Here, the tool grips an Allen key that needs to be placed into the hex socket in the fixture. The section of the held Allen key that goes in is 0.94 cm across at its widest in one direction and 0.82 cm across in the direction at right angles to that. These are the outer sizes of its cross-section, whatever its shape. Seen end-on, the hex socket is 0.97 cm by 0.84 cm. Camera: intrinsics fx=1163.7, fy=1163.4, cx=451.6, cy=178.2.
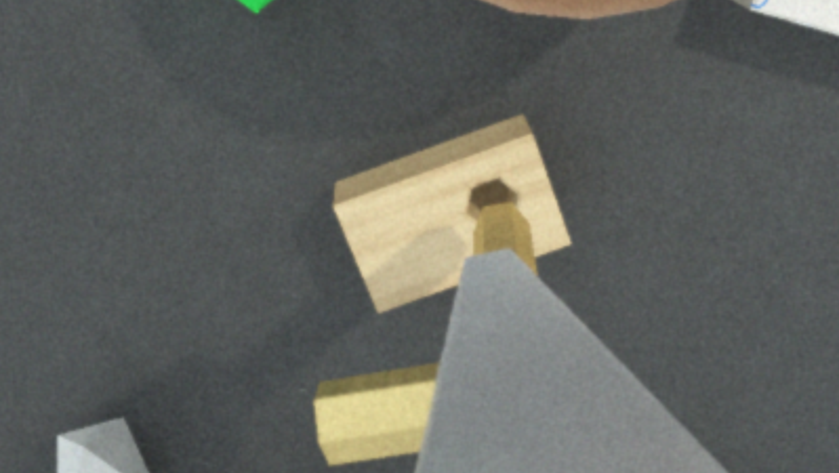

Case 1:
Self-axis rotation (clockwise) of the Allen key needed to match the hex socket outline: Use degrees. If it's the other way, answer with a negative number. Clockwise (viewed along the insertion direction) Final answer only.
-9
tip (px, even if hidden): [501, 226]
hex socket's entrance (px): [493, 205]
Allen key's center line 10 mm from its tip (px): [502, 246]
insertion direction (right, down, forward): [-0.07, -0.30, 0.95]
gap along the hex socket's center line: 13.2 mm
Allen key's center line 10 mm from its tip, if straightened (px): [508, 249]
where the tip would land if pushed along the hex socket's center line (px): [493, 201]
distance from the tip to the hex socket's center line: 0.8 mm
